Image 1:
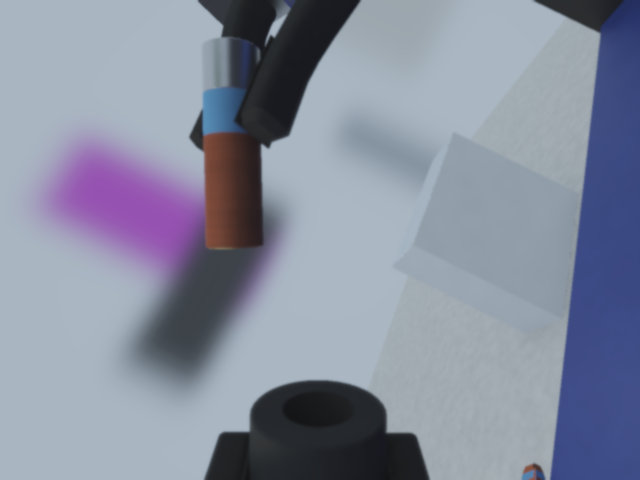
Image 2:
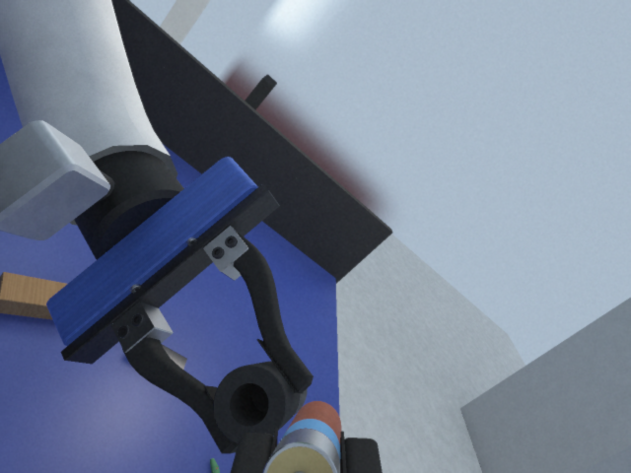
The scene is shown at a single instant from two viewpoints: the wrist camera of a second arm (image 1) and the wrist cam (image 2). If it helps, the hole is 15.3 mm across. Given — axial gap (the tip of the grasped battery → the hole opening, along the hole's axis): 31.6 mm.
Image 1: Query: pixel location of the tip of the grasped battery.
(235, 247)
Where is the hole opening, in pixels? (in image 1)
(318, 407)
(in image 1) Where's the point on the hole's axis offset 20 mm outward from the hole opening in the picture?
(319, 314)
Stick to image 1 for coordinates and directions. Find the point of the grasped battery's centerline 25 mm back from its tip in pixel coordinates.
(233, 148)
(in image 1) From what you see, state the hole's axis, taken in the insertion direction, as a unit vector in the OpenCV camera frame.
[-0.01, 1.00, 0.07]
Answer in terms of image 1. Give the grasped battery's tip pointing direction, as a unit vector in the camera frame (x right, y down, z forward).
[0.02, 1.00, 0.02]
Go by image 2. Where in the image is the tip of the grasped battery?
(317, 426)
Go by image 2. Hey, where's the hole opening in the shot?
(249, 404)
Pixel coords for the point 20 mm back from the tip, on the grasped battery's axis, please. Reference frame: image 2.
(312, 443)
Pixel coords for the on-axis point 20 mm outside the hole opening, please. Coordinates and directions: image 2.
(232, 413)
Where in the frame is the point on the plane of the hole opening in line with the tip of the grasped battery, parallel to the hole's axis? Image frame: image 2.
(327, 410)
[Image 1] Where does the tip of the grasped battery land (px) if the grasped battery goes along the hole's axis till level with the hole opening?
(235, 368)
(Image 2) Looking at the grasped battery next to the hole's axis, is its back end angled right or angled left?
right
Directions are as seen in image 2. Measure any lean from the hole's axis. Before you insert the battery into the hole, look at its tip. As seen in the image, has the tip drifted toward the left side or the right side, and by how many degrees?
The left side, 3.2 degrees
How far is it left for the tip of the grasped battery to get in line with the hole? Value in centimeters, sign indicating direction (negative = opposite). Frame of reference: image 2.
3.00
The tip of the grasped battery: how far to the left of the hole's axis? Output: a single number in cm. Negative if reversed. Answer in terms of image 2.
-3.00
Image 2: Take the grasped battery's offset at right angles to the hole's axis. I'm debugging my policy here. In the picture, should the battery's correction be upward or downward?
Upward
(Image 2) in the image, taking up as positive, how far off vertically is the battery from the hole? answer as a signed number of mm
-1.5 mm
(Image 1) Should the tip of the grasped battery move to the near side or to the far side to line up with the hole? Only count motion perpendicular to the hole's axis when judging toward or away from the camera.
near side
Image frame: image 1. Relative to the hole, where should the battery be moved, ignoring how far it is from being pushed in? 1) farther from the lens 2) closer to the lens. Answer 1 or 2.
2
